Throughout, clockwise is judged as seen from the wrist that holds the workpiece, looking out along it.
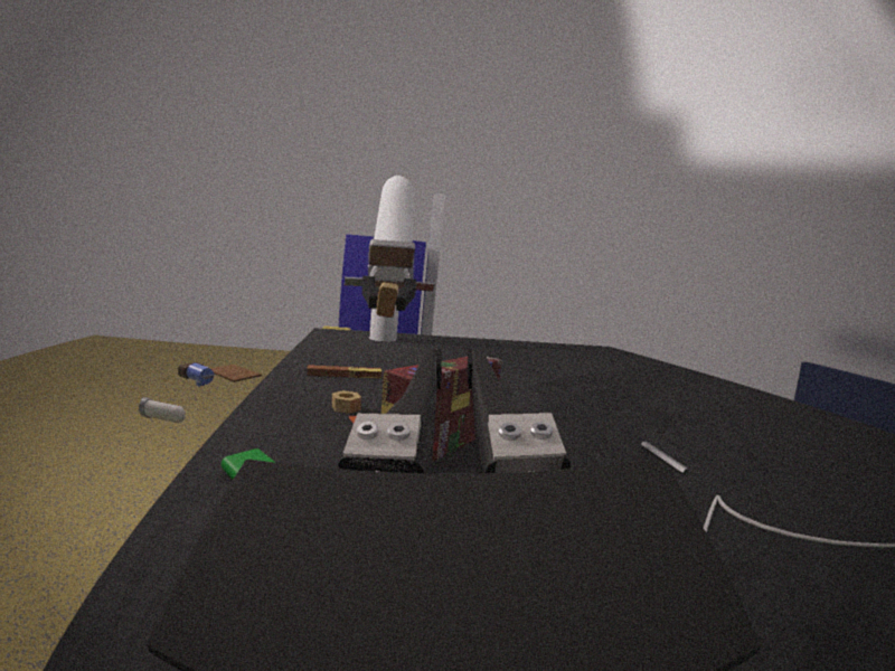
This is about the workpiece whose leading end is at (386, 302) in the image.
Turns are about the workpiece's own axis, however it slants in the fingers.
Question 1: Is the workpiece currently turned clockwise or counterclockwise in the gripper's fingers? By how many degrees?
5° counterclockwise
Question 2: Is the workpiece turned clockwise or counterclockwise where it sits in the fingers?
counterclockwise
